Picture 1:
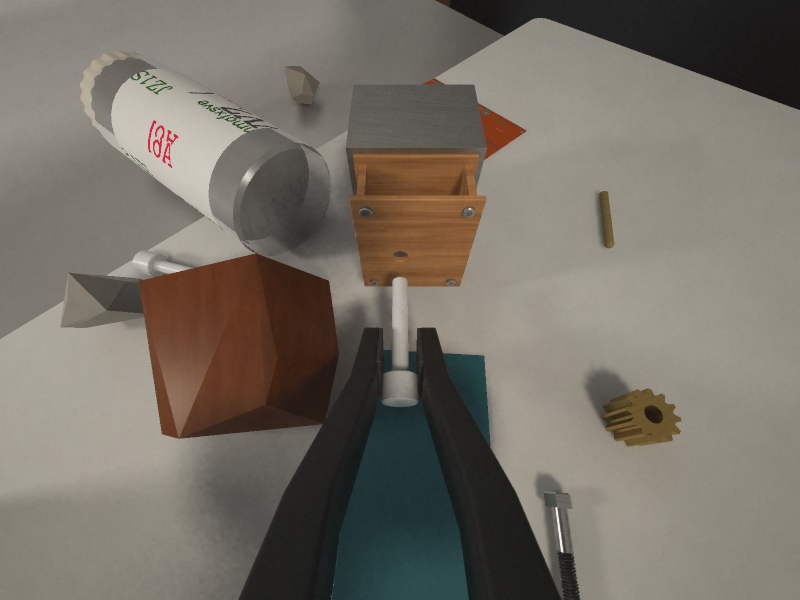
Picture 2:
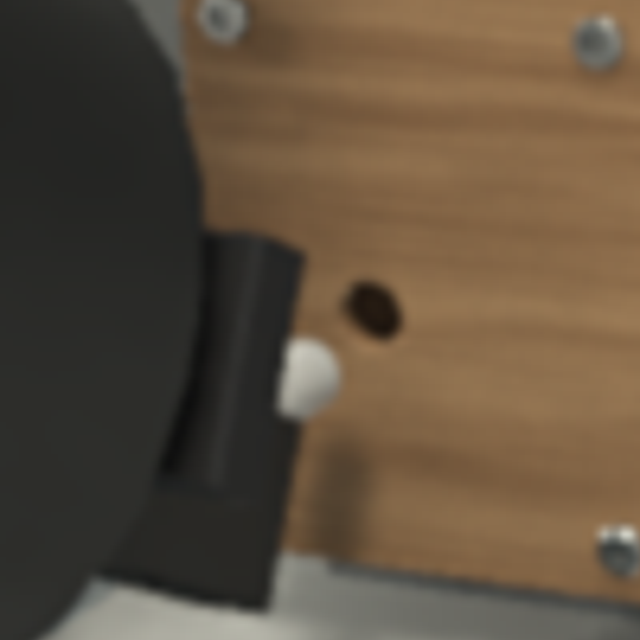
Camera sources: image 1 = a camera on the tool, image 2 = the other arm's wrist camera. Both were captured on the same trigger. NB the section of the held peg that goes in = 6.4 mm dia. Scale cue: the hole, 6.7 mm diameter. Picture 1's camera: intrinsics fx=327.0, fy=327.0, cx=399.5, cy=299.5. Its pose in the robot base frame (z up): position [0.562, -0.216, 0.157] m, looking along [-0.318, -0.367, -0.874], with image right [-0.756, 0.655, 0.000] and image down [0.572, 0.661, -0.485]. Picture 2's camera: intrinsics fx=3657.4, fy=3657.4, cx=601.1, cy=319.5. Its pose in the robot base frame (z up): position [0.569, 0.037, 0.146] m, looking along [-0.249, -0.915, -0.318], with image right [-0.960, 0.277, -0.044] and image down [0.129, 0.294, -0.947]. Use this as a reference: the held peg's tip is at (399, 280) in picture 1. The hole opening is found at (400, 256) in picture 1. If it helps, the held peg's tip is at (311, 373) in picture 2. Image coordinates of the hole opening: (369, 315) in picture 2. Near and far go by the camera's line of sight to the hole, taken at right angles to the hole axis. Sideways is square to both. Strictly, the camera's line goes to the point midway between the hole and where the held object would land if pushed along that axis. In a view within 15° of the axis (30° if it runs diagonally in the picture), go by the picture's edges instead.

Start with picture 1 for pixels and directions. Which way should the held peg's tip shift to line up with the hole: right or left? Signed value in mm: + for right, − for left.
0.1
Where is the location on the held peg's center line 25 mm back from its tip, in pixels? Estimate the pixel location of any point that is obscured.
(399, 333)
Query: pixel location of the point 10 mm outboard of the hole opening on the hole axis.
(400, 275)
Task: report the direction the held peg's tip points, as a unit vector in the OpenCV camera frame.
[0.00, -0.87, 0.50]
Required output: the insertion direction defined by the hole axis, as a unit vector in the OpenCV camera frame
[0.00, -0.87, 0.49]
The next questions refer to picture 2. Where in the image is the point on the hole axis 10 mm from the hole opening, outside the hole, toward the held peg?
(318, 348)
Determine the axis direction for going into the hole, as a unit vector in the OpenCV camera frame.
[0.42, -0.31, 0.85]
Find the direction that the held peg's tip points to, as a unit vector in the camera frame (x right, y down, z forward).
[0.42, -0.30, 0.86]
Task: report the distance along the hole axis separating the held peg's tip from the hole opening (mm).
11.4
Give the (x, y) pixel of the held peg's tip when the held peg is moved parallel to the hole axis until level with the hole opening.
(370, 334)
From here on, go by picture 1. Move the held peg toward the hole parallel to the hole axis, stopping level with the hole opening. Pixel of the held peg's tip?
(399, 259)
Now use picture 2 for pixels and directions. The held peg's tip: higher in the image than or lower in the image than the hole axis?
Lower
